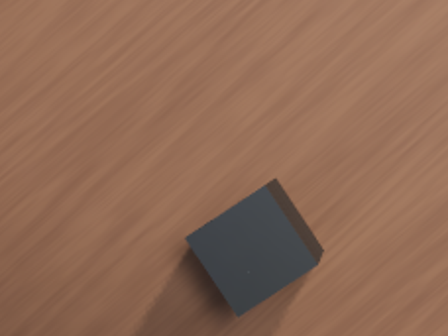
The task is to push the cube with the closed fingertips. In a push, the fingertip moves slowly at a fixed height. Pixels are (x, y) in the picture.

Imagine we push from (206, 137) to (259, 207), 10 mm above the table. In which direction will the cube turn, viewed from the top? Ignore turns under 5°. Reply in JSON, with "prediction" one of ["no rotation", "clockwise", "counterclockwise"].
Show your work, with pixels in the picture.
In the picture, it goes mostly down.
The center of mass is at (257, 244).
The push's line passes right of the center of mass.
Pushing down, right of the center of mass, turns it clockwise.
Answer: {"prediction": "clockwise"}
